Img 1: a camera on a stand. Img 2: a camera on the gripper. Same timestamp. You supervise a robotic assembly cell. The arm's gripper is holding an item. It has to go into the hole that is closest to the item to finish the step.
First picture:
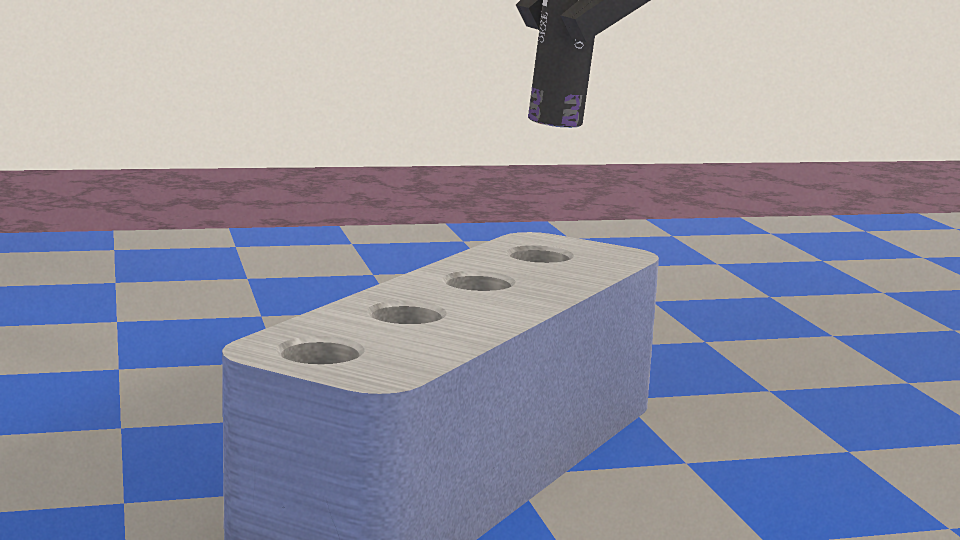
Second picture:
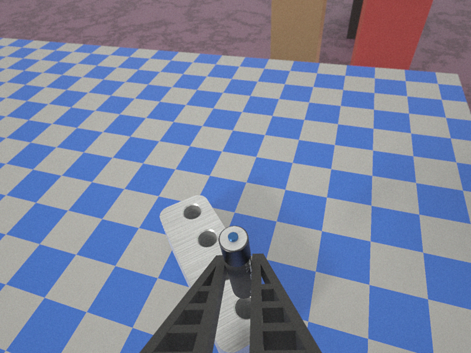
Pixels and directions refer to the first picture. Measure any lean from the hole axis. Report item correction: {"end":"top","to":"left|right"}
{"end":"top","to":"left"}
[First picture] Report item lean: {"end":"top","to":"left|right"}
{"end":"top","to":"right"}
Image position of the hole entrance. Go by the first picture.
[539, 253]
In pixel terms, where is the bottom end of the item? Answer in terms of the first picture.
[554, 122]
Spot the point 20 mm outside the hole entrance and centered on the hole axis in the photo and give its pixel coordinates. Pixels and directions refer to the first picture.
[545, 152]
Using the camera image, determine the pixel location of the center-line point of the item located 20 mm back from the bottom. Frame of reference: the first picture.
[569, 16]
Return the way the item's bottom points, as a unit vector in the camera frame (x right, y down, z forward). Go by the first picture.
[-0.12, 0.96, 0.27]
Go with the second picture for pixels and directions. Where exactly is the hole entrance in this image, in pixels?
[246, 306]
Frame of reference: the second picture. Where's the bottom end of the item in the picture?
[243, 287]
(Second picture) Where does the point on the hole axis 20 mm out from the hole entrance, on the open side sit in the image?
[244, 289]
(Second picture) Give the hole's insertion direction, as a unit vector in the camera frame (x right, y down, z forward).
[0.07, 0.70, 0.72]
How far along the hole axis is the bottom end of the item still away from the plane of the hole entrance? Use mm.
25.7 mm
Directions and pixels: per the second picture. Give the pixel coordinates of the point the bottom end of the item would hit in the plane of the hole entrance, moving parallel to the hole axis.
[245, 310]
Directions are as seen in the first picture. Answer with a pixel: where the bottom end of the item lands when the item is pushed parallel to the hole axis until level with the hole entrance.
[547, 253]
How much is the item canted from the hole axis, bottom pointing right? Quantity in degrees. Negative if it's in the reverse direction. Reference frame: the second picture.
2.9
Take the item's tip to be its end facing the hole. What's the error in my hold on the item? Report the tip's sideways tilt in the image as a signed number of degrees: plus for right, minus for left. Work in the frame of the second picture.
2.9°
